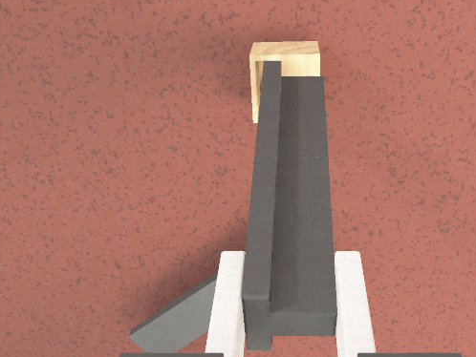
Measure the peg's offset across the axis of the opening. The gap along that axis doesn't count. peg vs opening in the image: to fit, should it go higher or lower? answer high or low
low
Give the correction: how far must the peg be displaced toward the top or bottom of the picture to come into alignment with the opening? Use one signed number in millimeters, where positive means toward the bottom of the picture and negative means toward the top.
+4 mm
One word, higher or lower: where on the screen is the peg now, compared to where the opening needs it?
higher
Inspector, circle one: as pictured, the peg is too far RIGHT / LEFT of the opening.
Right
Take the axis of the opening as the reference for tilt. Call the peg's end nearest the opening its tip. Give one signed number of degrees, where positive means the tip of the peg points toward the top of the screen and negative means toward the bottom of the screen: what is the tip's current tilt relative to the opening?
16
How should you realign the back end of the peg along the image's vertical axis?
Tilt it up
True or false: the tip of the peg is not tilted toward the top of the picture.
False
